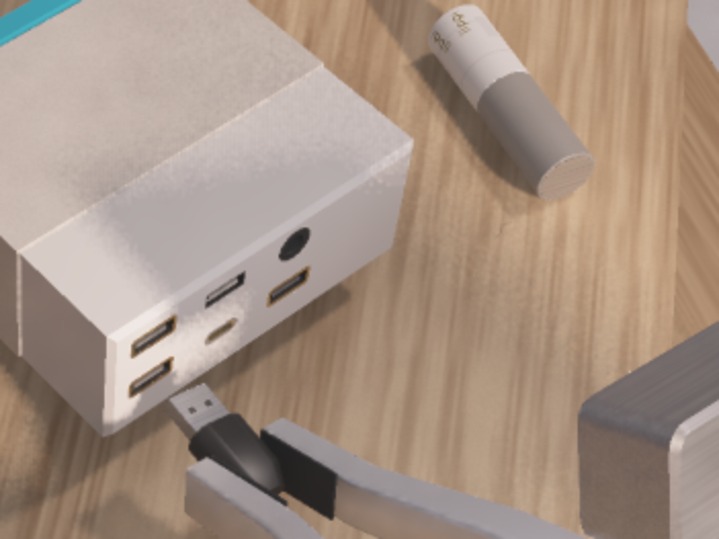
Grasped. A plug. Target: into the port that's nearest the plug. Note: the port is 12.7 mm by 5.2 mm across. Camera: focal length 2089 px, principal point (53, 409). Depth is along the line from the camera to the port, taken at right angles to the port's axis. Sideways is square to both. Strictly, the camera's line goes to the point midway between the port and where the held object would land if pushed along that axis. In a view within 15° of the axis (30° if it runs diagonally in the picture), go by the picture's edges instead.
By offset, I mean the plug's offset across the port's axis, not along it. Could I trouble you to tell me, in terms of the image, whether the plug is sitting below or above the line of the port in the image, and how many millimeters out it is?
Above, 2 mm
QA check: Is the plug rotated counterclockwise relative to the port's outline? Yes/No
No
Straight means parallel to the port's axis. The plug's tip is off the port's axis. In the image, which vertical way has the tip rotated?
Up
